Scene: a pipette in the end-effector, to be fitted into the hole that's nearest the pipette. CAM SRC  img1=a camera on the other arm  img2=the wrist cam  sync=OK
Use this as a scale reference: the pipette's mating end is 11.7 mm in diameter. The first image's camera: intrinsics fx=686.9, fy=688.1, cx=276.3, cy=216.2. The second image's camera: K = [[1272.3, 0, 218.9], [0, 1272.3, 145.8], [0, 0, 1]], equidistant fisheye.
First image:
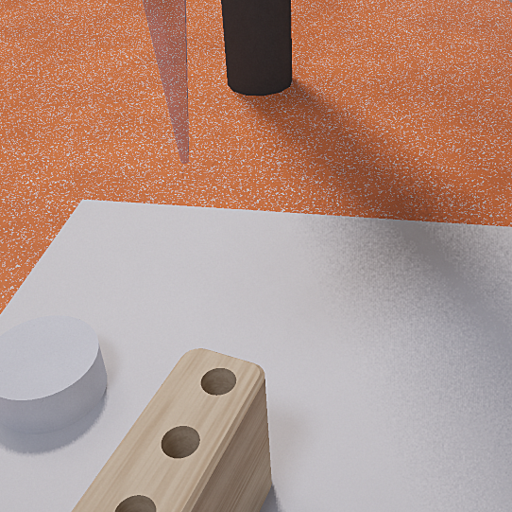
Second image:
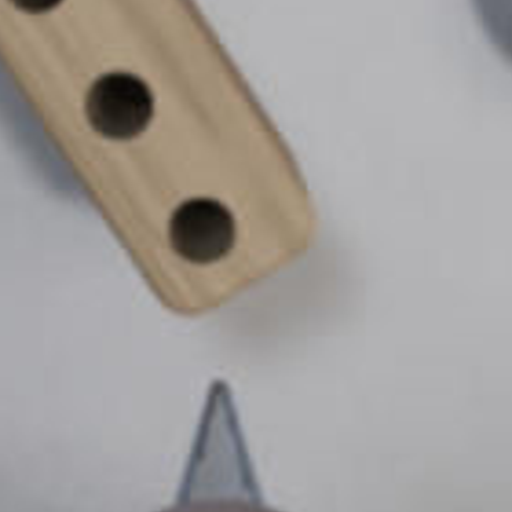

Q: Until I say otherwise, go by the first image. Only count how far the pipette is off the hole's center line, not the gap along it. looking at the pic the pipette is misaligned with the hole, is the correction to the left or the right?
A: to the right
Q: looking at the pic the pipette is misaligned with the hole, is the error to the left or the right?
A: to the left
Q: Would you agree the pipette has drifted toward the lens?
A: No
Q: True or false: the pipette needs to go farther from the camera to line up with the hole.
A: False
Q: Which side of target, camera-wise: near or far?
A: Far.
